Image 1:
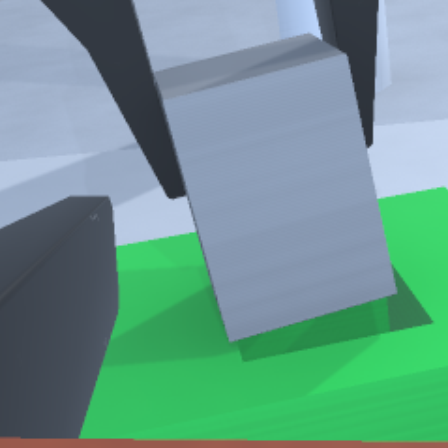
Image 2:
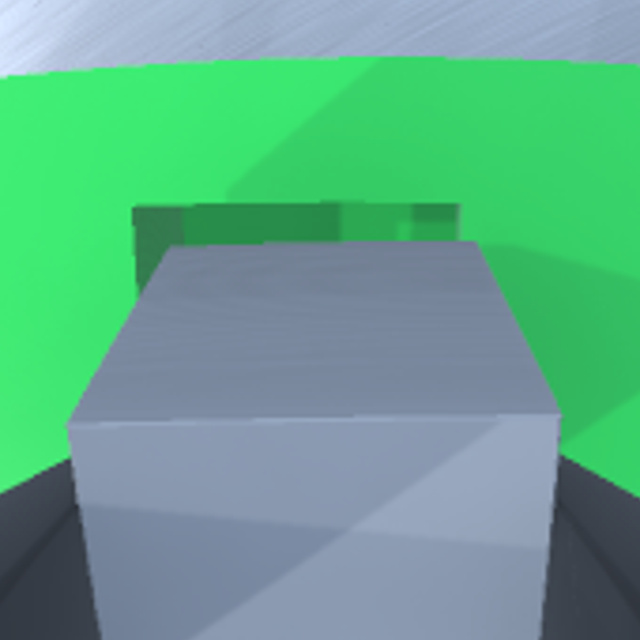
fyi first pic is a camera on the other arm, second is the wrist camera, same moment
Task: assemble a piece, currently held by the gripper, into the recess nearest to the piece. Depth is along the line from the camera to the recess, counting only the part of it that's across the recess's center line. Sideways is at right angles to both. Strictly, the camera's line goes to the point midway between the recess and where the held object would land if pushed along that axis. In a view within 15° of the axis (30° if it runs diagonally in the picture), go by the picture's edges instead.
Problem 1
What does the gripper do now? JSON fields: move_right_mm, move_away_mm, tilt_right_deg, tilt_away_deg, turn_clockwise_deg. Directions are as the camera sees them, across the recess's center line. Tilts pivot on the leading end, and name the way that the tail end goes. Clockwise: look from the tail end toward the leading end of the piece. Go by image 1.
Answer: {"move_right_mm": 4.1, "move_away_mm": -1.2, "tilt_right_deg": 6, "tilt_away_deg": -3, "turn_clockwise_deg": 0}
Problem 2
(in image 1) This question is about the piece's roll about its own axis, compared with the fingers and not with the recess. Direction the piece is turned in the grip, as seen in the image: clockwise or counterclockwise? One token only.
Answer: counterclockwise
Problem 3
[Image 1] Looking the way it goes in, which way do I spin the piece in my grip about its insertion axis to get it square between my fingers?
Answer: Clockwise
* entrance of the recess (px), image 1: (319, 301)
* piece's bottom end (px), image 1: (298, 288)
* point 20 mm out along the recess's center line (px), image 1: (308, 215)
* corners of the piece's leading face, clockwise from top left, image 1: (210, 283), (356, 242), (397, 294), (229, 343)
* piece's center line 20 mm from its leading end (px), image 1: (277, 202)
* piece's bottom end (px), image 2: (325, 383)
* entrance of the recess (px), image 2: (296, 361)
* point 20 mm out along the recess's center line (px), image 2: (271, 416)
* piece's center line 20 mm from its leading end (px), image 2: (323, 457)
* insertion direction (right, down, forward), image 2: [0.10, -0.40, 0.91]
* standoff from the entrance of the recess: 3.0 mm
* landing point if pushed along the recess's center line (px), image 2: (328, 376)
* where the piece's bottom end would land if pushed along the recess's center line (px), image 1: (300, 301)
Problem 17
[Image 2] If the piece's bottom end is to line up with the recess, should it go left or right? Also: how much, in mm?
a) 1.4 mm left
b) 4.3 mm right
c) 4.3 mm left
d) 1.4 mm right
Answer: c
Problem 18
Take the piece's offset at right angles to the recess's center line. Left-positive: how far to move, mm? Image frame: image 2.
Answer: 4.3 mm
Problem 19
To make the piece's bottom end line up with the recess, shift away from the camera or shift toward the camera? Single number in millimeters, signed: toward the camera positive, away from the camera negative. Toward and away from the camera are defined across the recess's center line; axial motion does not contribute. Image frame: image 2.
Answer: 0.2
